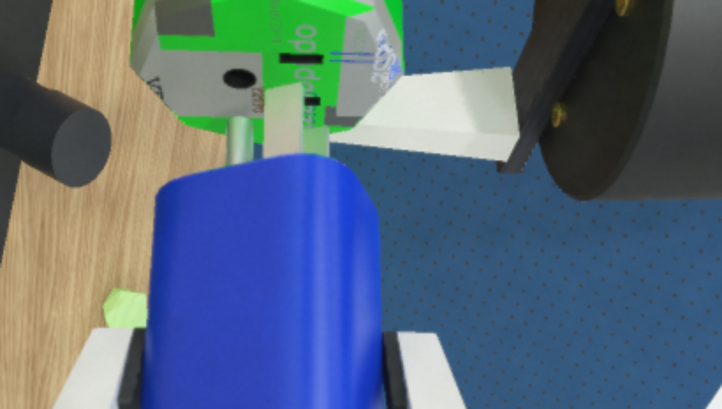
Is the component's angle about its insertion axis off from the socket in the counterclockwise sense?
Yes.

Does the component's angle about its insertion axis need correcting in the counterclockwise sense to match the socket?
No.

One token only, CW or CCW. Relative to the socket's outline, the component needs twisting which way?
CW

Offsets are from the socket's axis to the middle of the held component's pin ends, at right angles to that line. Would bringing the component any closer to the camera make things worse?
Yes

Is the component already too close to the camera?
Yes

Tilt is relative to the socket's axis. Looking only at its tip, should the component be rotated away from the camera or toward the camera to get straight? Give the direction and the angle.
Toward the camera, 3°

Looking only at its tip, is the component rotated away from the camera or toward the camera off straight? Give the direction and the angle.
Away from the camera, 3°
